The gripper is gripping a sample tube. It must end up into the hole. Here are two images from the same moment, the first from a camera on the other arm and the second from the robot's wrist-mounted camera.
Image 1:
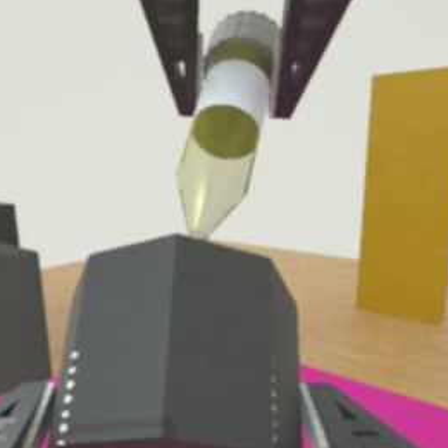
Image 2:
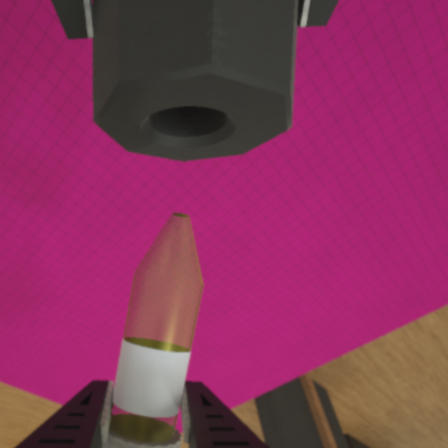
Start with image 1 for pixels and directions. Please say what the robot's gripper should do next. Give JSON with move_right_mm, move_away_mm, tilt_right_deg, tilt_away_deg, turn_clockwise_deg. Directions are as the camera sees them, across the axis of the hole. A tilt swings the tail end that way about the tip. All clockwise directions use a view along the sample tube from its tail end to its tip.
{"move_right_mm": -1.0, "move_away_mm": -2.8, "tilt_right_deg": -10, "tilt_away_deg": -1, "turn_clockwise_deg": 0}
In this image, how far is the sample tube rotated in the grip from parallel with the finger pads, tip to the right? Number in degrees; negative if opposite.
-10
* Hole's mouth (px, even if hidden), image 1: x=189, y=300
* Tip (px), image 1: x=197, y=235
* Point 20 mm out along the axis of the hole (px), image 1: x=194, y=218
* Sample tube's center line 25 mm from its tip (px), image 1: x=220, y=151
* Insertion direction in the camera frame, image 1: [-0.07, 0.89, -0.45]
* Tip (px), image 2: x=180, y=215
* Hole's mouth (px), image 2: x=187, y=129
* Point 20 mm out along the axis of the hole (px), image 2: x=185, y=222
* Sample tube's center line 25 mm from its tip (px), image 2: x=161, y=319
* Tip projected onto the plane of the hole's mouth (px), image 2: x=182, y=134
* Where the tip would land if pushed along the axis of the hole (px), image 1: x=193, y=307
